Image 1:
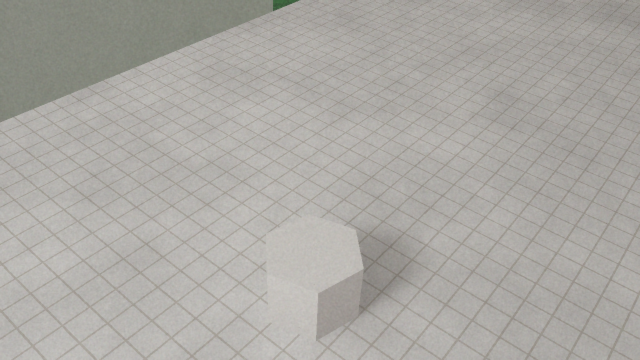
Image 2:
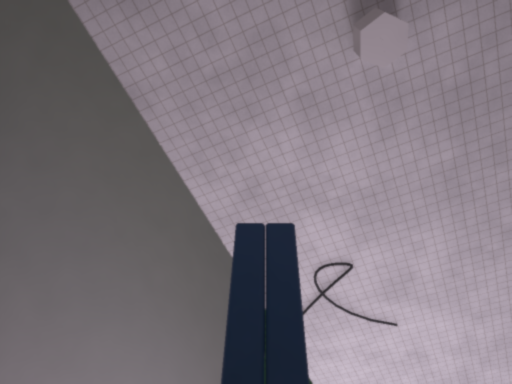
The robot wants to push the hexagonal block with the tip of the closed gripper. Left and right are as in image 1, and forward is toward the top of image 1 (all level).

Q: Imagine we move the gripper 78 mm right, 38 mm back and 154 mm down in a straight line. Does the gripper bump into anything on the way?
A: No
